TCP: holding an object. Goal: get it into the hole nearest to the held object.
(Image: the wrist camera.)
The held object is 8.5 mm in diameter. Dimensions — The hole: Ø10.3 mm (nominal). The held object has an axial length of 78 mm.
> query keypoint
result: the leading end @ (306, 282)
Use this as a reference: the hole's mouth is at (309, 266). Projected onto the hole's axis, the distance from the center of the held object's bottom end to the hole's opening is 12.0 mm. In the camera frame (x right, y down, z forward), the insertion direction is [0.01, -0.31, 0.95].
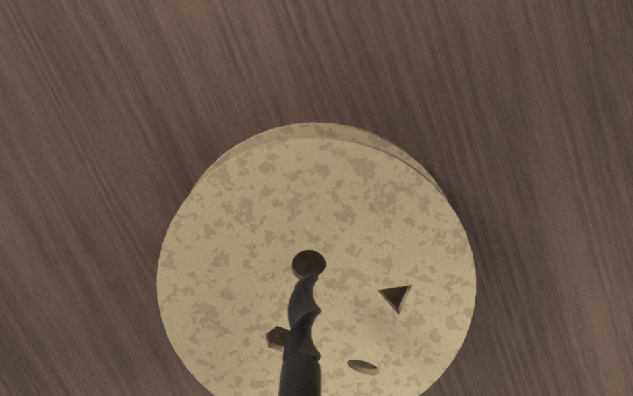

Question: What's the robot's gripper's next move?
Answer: It's lined up and straight, so guide it straight in.

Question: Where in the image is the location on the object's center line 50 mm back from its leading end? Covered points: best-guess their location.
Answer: (300, 389)

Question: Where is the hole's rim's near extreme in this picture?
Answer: (310, 250)

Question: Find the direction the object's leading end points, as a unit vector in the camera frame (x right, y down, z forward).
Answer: [0.01, -0.30, 0.95]

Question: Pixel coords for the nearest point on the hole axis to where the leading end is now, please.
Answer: (308, 284)

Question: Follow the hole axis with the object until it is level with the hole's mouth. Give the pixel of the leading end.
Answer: (307, 264)
